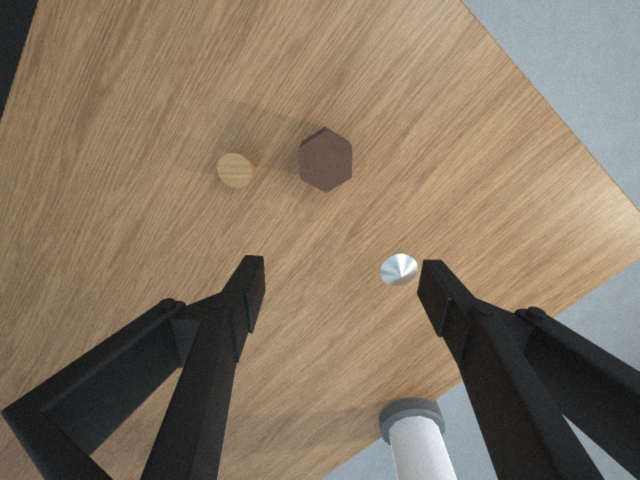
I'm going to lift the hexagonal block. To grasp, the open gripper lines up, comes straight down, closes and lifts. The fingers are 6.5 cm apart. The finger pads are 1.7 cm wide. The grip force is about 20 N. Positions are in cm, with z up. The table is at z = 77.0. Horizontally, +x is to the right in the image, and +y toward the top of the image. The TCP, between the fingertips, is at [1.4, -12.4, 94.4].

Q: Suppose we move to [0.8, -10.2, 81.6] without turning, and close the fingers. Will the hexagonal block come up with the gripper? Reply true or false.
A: false

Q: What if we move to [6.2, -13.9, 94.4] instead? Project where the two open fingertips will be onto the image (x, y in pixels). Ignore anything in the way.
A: [376, 302] and [524, 306]

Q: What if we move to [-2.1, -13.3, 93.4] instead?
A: [194, 278] and [334, 282]

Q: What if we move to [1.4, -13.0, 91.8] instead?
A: [274, 256] and [402, 259]

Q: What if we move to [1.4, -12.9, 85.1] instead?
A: [288, 210] and [379, 212]
